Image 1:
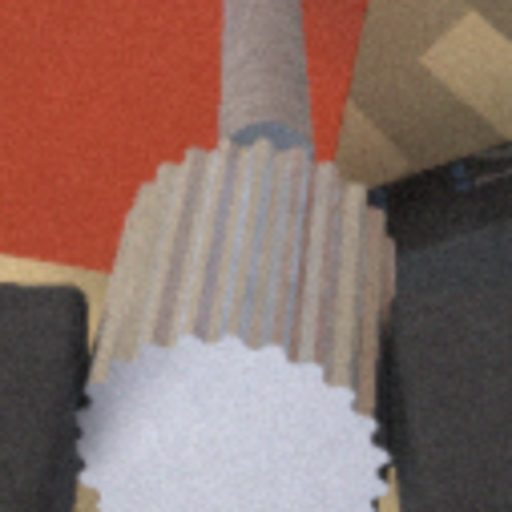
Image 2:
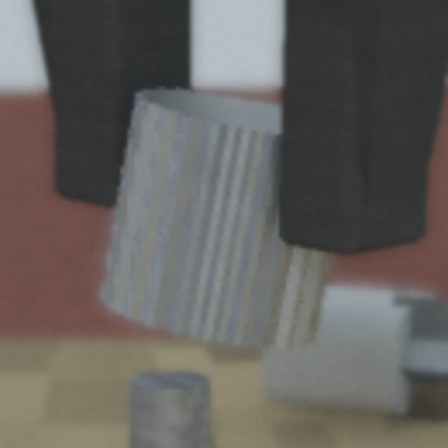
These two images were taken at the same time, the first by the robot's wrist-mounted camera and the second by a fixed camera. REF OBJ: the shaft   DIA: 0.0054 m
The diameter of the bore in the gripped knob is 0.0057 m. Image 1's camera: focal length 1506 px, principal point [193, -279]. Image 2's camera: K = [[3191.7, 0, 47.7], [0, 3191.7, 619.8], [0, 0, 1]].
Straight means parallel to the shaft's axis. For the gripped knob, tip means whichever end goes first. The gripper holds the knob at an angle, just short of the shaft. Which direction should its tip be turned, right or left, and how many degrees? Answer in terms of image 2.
Right, 10 degrees
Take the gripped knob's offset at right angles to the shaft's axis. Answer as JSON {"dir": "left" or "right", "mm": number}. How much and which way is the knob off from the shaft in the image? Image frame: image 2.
{"dir": "right", "mm": 2.5}
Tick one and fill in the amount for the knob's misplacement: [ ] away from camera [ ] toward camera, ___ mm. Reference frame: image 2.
Away from camera, 1.7 mm
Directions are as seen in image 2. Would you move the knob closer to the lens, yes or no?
Yes
